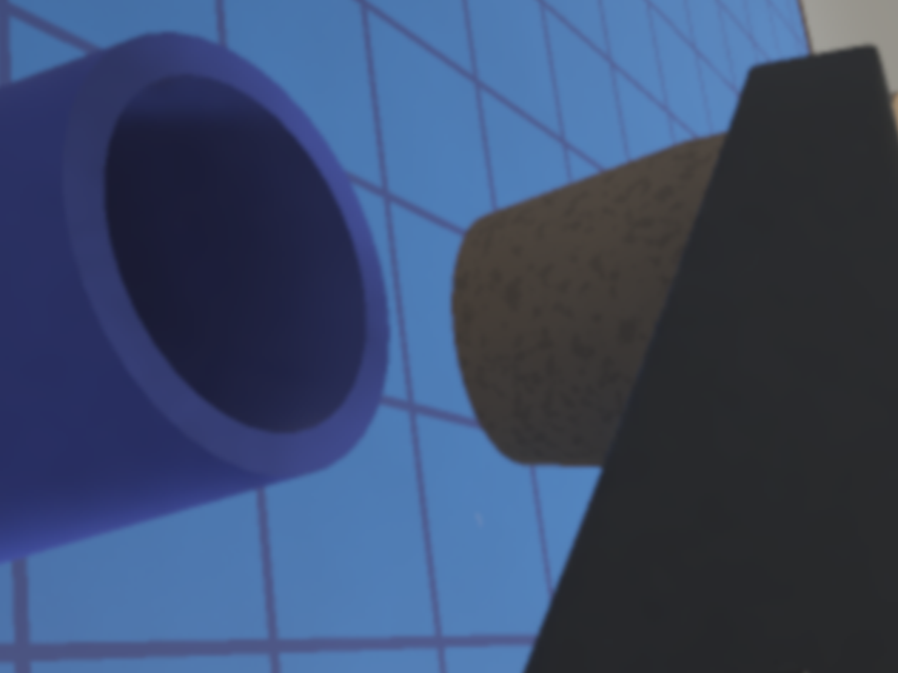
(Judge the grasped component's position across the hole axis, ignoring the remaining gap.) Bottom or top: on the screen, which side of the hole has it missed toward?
bottom
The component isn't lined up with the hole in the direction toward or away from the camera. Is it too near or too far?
Too far
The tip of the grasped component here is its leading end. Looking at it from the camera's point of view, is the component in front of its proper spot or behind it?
behind
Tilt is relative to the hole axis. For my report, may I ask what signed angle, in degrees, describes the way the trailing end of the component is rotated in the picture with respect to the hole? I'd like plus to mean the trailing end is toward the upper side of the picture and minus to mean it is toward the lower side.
-7°
